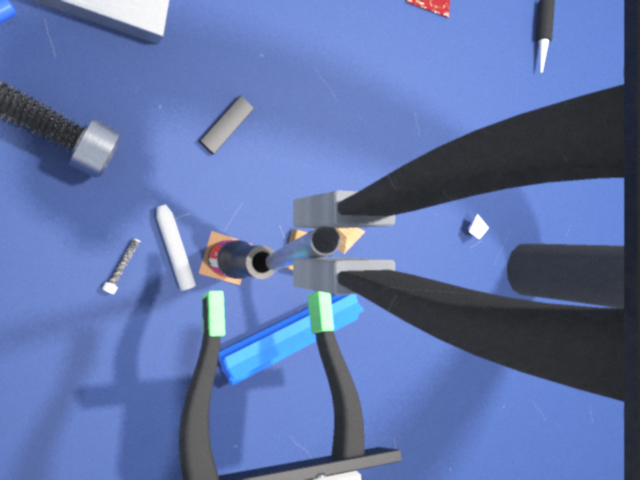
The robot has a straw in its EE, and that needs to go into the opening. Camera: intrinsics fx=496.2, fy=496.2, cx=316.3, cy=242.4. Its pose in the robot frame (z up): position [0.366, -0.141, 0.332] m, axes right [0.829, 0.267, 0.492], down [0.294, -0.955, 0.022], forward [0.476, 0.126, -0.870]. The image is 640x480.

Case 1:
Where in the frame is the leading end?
[274, 261]

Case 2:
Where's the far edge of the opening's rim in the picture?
[272, 263]

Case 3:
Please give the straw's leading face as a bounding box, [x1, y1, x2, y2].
[265, 253, 282, 270]

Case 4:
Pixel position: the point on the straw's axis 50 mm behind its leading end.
[287, 256]

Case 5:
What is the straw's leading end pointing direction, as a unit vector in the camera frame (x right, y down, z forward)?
[-0.20, 0.09, 0.97]

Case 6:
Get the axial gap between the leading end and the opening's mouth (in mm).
10.6 mm

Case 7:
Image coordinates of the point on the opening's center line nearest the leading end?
[268, 262]

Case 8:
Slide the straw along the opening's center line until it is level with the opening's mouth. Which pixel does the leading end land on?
[267, 261]

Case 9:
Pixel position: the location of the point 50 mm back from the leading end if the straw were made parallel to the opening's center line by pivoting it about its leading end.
[313, 265]

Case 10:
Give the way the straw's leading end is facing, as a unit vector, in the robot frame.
[0.32, -0.02, -0.95]

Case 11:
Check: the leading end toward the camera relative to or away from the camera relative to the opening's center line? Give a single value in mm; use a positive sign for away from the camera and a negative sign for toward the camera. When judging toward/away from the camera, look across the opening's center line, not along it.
+3.0

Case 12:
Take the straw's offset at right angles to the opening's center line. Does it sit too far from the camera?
Yes.

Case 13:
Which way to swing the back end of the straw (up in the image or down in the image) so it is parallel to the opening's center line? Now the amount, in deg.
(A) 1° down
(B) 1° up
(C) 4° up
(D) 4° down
D

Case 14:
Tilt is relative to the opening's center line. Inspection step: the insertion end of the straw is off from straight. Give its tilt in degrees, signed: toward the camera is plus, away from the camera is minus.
-14°

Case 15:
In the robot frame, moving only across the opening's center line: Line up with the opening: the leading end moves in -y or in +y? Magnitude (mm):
-y, 1.4 mm

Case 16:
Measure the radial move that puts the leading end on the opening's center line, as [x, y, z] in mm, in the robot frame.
[-2.8, -1.4, -0.2]
